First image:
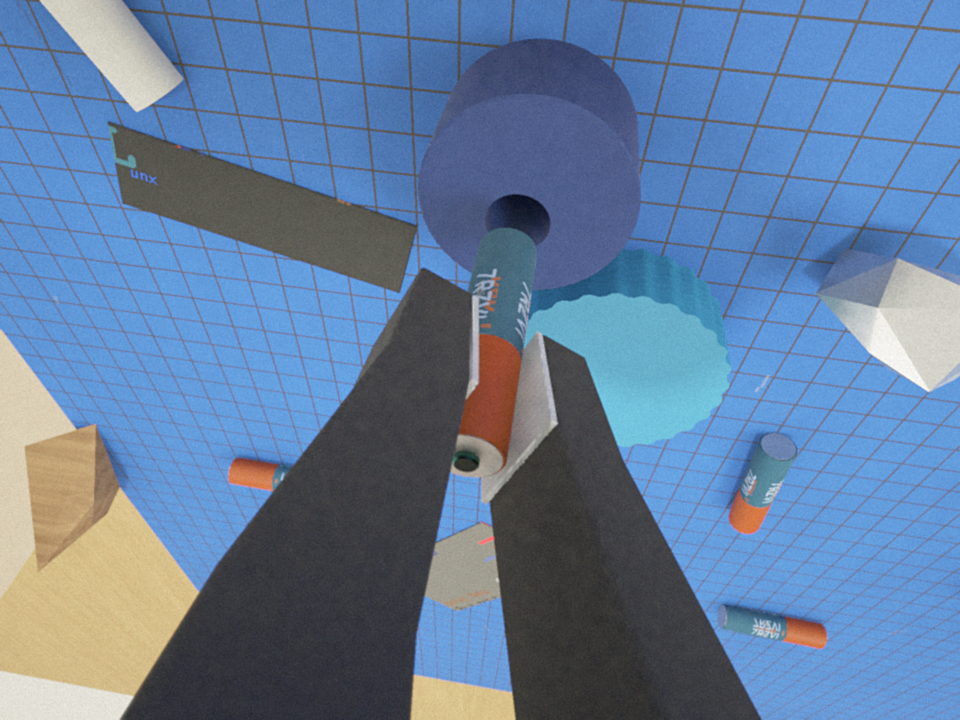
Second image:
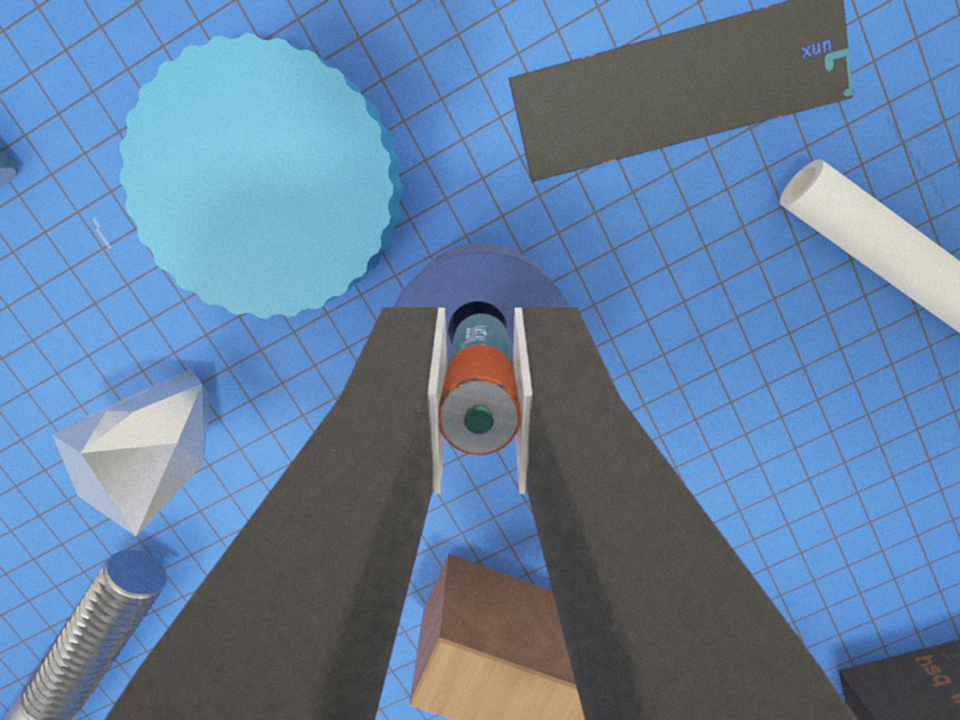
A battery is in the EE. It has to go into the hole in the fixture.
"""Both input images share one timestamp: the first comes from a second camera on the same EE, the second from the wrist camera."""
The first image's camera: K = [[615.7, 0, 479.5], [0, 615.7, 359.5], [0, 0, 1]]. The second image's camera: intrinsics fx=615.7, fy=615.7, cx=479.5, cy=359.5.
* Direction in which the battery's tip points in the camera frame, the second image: [0.01, -0.25, 0.97]
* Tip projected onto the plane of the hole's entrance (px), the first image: (513, 221)
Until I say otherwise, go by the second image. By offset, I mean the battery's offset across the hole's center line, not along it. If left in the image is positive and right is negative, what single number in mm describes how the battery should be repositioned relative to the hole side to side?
+0.8 mm
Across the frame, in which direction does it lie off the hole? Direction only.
right
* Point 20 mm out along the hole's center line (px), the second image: (476, 353)
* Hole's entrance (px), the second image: (477, 330)
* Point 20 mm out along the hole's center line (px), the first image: (504, 292)
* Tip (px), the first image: (507, 251)
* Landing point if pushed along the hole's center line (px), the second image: (481, 330)
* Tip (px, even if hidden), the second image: (481, 340)
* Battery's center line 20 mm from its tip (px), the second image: (480, 367)
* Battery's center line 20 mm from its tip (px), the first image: (492, 329)
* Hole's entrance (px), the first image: (517, 223)
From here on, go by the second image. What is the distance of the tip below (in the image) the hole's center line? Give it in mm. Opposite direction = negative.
0.0
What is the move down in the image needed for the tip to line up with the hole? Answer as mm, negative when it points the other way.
0.0
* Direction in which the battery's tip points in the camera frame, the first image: [0.15, -0.73, 0.67]
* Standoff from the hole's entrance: 9.4 mm
